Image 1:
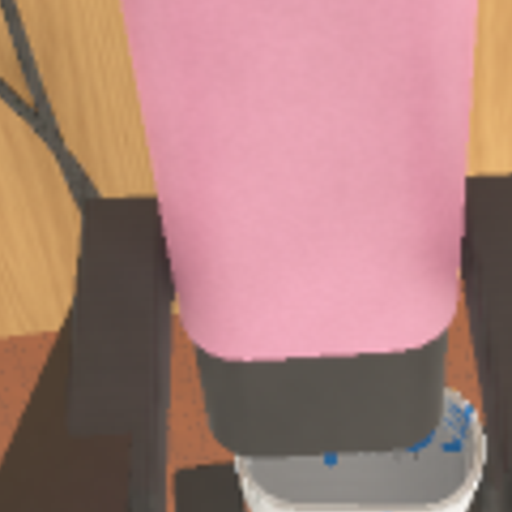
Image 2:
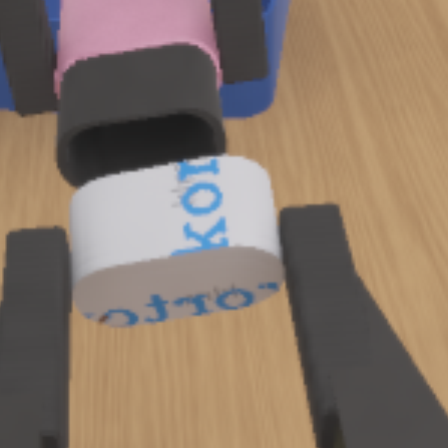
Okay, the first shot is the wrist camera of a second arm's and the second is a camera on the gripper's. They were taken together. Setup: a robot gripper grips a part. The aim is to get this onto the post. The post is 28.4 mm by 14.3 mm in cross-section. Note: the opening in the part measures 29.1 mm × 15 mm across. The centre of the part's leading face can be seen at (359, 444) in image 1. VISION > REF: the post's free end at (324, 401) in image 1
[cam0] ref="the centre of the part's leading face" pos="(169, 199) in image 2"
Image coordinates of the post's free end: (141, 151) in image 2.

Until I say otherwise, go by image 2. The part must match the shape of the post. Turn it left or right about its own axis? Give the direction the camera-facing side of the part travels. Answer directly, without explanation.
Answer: right

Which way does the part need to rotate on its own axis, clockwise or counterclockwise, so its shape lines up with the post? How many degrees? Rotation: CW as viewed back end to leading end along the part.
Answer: 4° clockwise

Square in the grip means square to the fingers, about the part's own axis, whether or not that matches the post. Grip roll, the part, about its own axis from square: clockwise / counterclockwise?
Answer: counterclockwise

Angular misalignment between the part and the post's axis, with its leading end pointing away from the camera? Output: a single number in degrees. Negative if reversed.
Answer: -16

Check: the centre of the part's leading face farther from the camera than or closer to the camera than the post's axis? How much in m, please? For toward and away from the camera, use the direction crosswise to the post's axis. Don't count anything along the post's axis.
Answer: 0.0007 m farther

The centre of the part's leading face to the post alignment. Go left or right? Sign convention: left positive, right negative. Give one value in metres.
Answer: 0.0042
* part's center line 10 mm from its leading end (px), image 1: (358, 464)
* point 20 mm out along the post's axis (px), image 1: (329, 484)
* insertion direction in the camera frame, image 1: [-0.04, -0.62, -0.79]
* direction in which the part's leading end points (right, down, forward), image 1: [-0.01, -0.38, -0.93]
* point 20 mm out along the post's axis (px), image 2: (144, 227)
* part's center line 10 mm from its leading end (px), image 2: (174, 251)
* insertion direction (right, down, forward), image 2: [-0.03, -0.66, 0.75]
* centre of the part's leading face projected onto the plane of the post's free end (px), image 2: (166, 153)
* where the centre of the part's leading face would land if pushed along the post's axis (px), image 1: (358, 391)

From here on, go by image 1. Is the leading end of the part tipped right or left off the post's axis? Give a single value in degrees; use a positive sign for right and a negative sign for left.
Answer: 1
